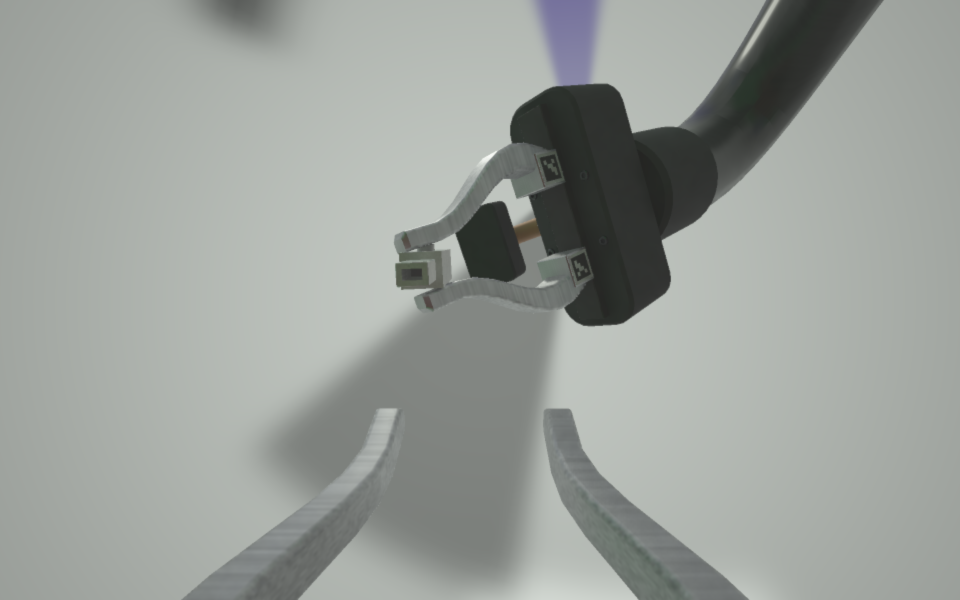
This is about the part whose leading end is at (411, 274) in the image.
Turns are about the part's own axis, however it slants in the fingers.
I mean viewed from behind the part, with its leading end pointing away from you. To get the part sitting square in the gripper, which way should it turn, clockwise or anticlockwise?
clockwise
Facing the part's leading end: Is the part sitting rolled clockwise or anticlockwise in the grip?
clockwise
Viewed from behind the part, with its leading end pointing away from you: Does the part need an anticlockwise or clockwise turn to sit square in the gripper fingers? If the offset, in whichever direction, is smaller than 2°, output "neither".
clockwise
